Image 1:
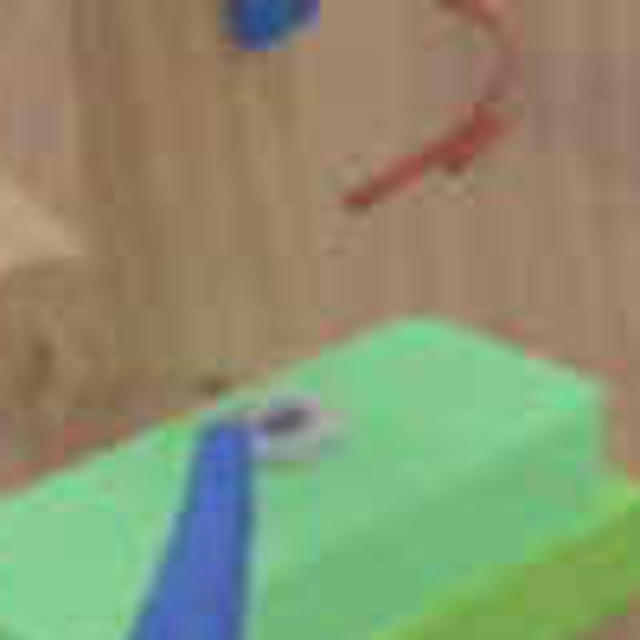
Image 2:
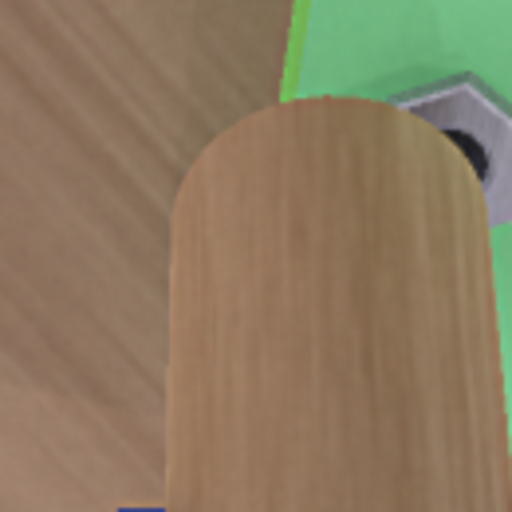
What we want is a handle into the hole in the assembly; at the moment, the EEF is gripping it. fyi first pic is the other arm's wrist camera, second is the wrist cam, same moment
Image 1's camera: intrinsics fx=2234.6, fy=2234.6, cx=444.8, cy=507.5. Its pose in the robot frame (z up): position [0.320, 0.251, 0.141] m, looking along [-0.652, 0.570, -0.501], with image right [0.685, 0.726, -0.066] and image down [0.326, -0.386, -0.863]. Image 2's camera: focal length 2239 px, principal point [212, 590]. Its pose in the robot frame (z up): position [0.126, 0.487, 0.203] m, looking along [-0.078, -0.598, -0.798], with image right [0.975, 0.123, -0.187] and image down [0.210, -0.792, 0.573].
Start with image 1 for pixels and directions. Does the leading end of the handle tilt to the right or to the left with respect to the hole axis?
left
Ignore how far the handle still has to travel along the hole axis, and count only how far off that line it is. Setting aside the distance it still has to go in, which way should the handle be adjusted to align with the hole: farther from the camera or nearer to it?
Nearer
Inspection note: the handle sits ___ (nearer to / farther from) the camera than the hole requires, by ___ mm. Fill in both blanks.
Farther from, 8 mm
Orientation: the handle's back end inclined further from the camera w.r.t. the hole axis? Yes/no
no
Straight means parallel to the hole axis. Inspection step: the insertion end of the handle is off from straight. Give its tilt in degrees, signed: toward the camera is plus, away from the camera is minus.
-12°
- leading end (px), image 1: [214, 383]
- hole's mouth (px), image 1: [279, 419]
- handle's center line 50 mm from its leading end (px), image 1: [179, 31]
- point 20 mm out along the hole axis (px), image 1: [261, 271]
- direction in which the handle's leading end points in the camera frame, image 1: [0.01, 0.75, 0.66]
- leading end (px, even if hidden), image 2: [326, 163]
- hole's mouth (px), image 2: [449, 167]
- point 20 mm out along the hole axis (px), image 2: [425, 267]
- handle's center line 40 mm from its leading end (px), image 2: [336, 436]
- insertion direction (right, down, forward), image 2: [0.19, -0.57, 0.80]
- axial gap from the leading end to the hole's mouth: 2 mm
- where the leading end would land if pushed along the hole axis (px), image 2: [329, 155]
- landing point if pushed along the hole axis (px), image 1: [216, 396]
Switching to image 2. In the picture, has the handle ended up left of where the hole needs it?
Yes
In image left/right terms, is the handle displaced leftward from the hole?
Yes
